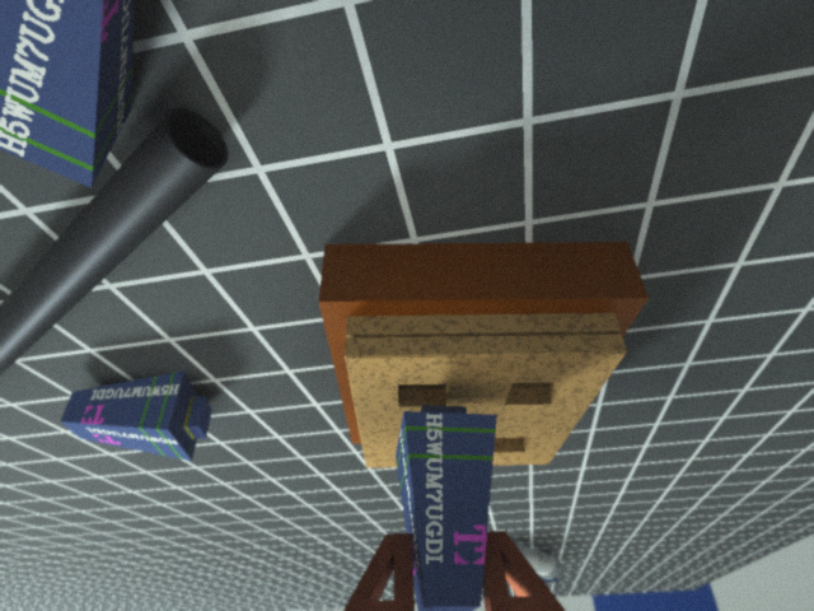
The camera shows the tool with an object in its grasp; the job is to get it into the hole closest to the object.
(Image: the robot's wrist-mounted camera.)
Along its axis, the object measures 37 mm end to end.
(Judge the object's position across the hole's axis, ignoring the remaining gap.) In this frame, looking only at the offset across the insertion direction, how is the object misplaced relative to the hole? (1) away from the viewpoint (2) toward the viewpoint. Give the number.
1

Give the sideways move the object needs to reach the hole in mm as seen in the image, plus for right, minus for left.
-3.7 mm

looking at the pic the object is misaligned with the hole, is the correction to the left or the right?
to the left

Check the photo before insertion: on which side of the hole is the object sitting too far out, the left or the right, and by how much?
The right, 3.7 mm
